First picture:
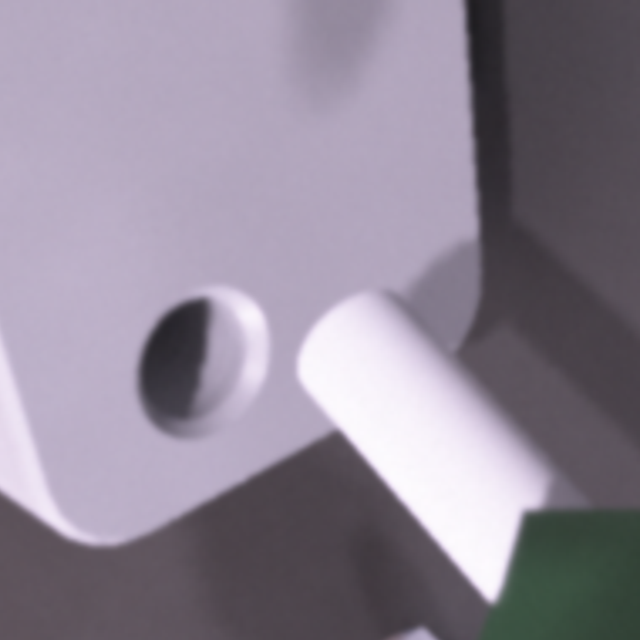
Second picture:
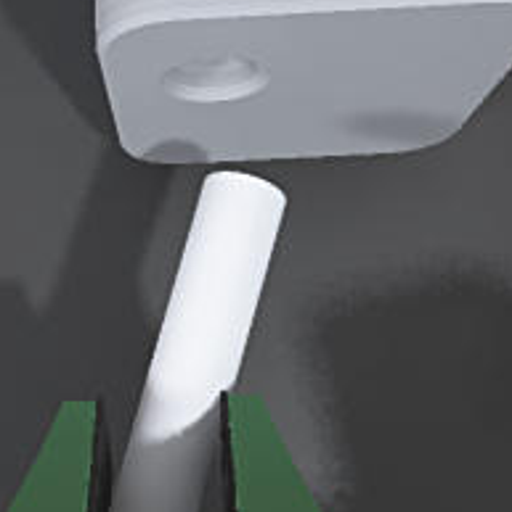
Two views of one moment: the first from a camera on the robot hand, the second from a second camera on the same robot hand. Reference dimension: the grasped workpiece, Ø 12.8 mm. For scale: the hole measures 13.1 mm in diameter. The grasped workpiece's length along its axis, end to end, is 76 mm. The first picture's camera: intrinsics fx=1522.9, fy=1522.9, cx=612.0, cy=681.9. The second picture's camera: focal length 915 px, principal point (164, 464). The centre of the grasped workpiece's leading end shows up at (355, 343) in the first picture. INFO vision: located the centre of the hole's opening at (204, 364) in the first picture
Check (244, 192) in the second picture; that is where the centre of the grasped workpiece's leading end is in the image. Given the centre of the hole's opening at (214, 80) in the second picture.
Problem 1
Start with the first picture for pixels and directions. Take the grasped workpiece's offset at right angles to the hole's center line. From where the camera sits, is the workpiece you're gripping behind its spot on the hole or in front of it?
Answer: Behind
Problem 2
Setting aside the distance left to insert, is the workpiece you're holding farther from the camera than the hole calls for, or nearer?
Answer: Farther
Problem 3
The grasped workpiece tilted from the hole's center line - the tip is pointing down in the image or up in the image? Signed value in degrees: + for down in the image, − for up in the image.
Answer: -18
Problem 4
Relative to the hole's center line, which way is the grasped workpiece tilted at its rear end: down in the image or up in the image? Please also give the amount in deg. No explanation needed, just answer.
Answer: 18° down
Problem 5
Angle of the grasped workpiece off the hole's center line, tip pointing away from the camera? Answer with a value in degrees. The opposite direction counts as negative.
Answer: -8
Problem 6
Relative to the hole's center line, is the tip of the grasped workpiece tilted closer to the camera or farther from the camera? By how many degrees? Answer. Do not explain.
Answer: 8° closer
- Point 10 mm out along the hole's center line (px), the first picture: (268, 400)
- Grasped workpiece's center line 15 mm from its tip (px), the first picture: (445, 445)
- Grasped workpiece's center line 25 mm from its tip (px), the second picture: (200, 345)
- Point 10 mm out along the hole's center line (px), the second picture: (217, 150)
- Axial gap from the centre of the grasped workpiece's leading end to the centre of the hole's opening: 14 mm
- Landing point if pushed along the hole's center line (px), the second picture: (241, 100)
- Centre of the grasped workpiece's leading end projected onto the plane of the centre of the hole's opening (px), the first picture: (263, 295)
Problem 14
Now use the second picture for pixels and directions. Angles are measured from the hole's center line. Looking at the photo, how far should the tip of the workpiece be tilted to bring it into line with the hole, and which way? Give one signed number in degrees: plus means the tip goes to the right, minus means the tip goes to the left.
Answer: -18°
